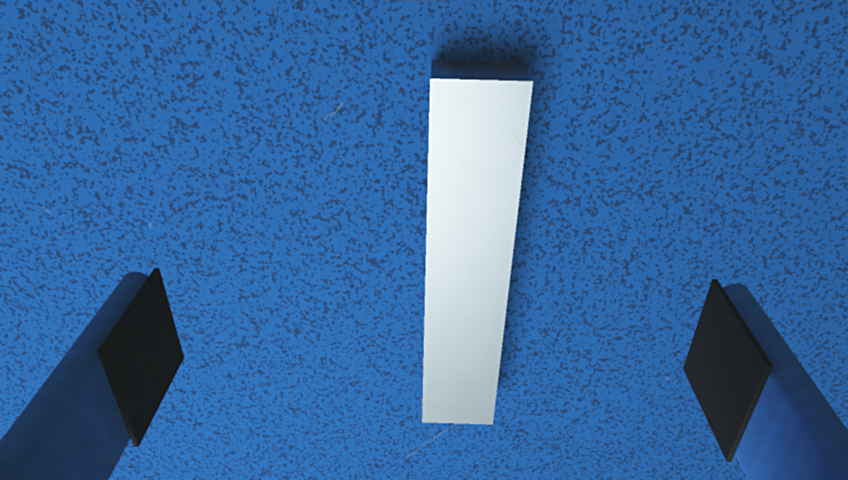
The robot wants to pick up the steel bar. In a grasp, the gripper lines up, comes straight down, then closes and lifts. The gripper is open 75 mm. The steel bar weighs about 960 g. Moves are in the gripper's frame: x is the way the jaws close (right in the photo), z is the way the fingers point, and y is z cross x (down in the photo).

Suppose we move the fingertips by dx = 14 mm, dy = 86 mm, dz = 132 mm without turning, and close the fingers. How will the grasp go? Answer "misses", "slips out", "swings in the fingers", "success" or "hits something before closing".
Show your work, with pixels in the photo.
Open fingertips: (374, 270) and (560, 273)
Their height above the table: 18 mm
Way in: clear.
The fingers overlap it by 4 mm from their tips.
Width at the pads: 33 mm
Once gripped, the pads press on it head-on.
Weight: about 960 g
Center of mass: (466, 267), 3 mm horizontally from the middle of where it's gripped
The pads can hold that.
Answer: success
